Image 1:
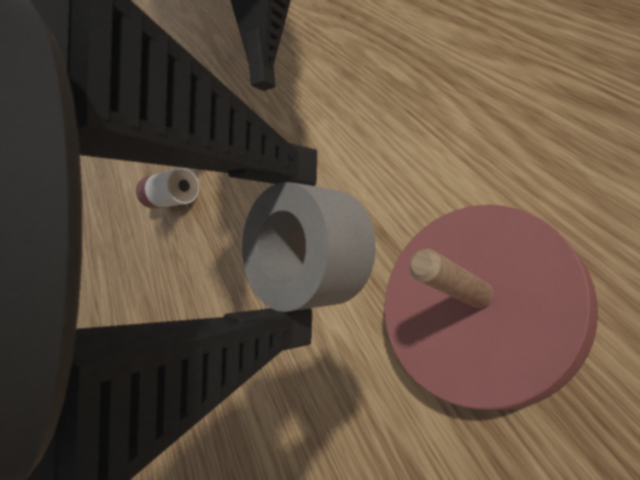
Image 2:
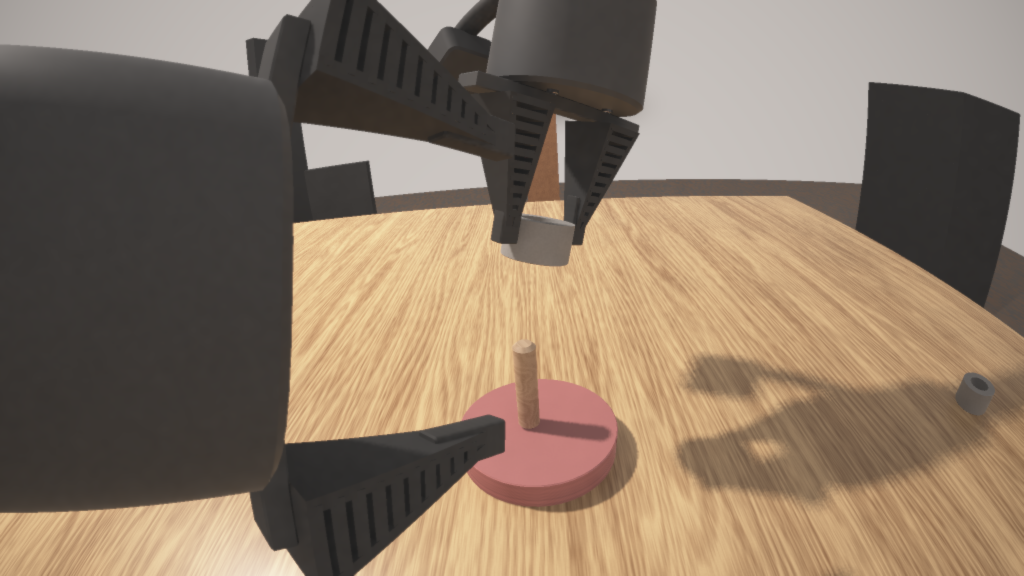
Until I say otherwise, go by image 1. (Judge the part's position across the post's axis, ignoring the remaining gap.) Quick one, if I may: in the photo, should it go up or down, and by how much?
Up, 8 mm

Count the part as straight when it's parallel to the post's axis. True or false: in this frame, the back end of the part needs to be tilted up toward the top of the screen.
True

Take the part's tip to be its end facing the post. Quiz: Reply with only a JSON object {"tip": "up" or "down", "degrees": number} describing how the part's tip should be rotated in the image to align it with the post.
{"tip": "down", "degrees": 15}

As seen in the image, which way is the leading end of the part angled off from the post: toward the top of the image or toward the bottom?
top

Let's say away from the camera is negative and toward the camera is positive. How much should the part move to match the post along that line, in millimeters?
+1 mm

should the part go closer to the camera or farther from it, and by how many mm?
closer to the camera, 1 mm

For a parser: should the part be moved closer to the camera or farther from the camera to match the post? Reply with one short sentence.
It should be moved closer to the camera.
